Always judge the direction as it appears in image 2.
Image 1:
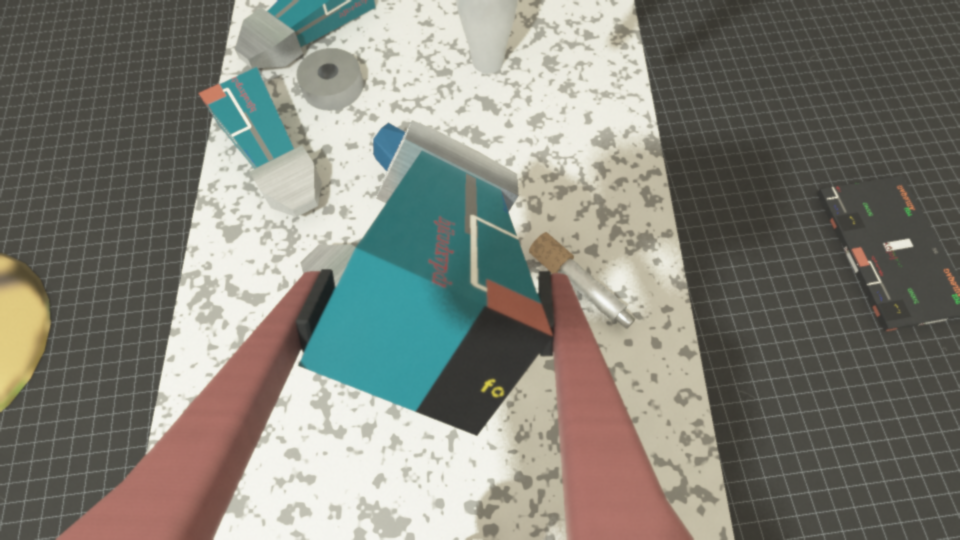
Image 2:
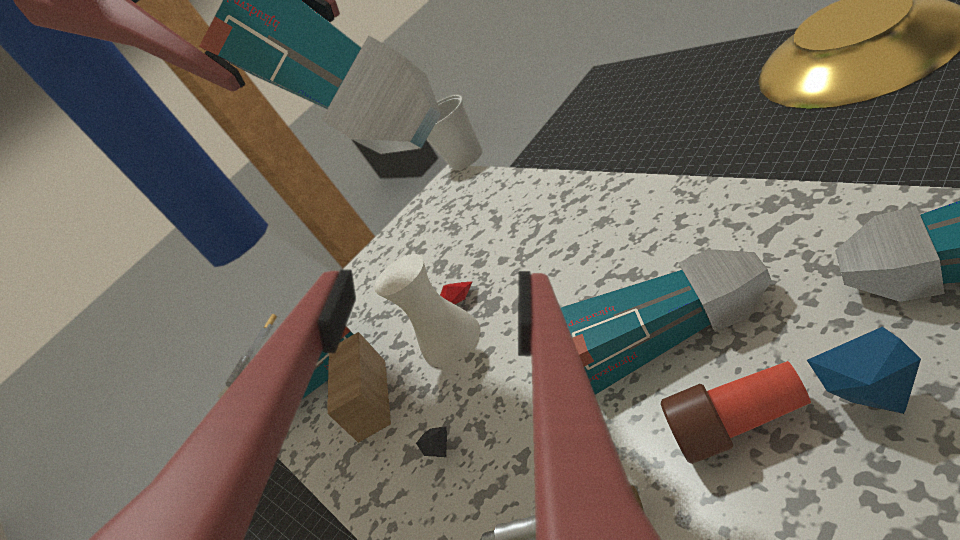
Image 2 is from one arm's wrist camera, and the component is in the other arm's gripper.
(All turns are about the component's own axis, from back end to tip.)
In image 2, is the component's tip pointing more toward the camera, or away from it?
Toward
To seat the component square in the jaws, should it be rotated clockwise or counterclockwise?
Clockwise
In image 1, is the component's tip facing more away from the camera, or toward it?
Away
